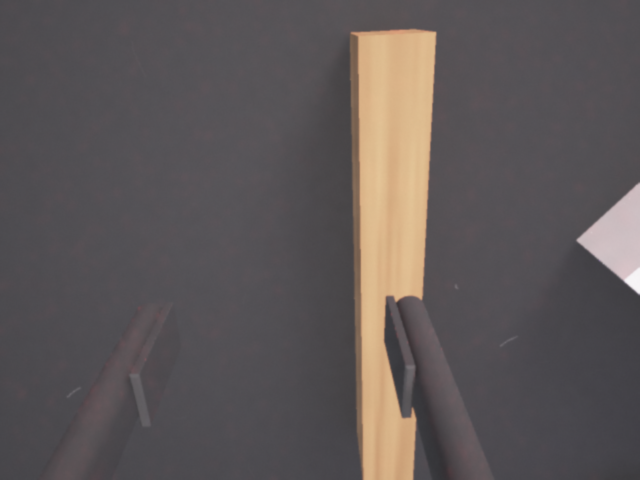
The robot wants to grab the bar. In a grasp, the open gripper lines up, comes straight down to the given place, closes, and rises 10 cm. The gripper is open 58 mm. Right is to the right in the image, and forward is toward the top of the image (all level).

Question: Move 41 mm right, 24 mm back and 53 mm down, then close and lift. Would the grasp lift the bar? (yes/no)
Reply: yes

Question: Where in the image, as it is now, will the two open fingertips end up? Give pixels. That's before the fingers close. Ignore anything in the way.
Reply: (321, 295) and (463, 291)

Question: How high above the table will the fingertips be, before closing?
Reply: 16 mm
